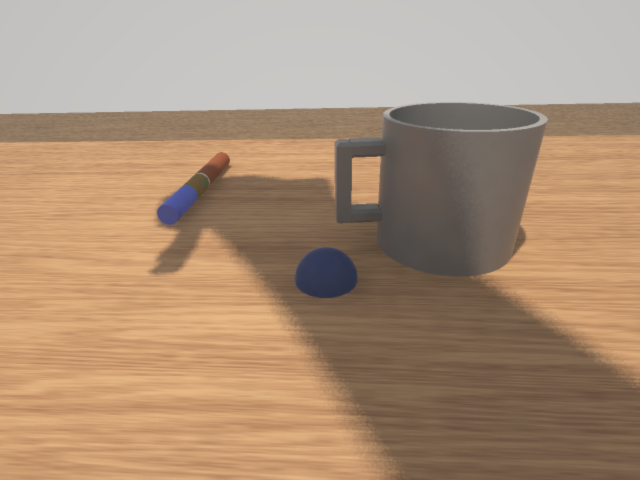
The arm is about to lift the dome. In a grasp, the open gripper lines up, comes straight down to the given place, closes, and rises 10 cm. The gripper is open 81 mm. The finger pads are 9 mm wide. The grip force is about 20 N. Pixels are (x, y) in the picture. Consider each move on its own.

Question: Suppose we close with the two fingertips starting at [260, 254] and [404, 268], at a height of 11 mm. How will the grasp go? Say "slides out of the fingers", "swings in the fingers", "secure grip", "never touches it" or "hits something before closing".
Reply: slides out of the fingers

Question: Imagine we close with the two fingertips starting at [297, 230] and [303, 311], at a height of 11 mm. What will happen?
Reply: It slips out of the fingers as they lift.
